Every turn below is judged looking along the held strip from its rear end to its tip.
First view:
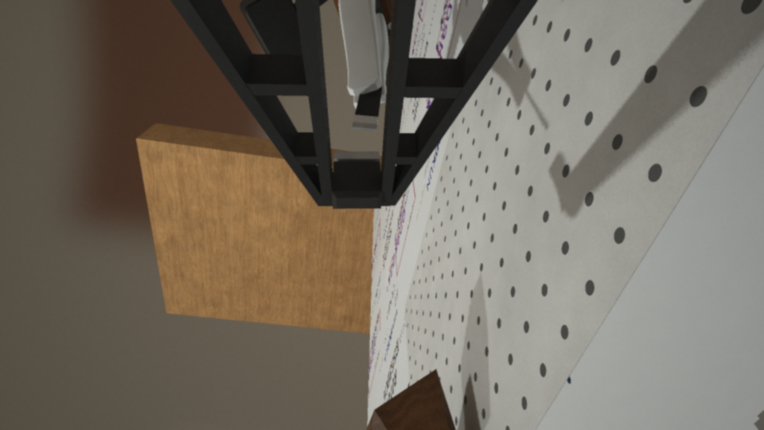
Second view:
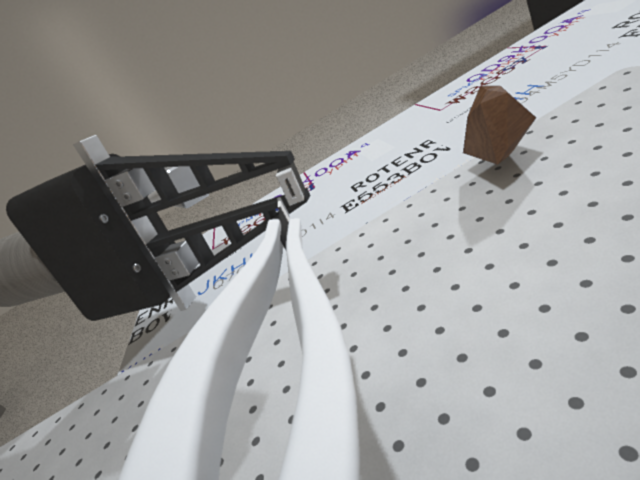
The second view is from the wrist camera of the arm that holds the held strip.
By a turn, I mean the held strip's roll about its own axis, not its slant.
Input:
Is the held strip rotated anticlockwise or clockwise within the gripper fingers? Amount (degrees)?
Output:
21.0 deg anticlockwise
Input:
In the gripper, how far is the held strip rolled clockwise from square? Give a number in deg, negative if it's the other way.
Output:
-21.0
